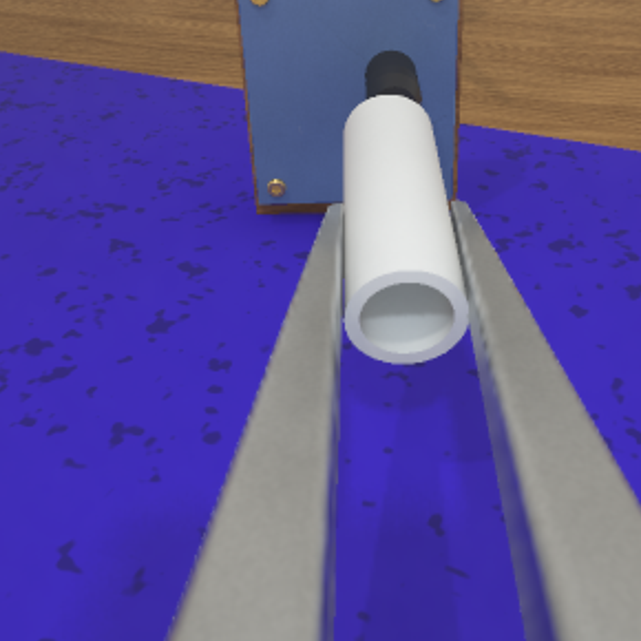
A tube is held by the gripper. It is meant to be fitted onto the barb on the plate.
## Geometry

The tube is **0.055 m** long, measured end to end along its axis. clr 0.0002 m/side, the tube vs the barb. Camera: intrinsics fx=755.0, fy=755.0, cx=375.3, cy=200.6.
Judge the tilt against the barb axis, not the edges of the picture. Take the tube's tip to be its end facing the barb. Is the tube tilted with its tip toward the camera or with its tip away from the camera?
It's tilted 7° with its tip toward the camera.
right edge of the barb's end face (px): (417, 106)
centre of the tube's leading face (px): (388, 134)
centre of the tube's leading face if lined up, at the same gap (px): (398, 142)
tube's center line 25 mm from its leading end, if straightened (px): (392, 188)
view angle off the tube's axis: 29 degrees
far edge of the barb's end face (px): (396, 129)
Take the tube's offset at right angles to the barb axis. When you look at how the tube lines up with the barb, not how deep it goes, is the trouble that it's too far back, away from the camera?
No
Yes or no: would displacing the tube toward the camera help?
No
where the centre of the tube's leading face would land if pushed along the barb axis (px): (385, 100)
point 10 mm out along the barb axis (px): (396, 124)
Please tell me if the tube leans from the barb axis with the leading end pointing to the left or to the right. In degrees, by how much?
0 degrees
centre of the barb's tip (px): (394, 108)
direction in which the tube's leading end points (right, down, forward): [-0.04, -0.56, 0.83]
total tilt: 7 degrees
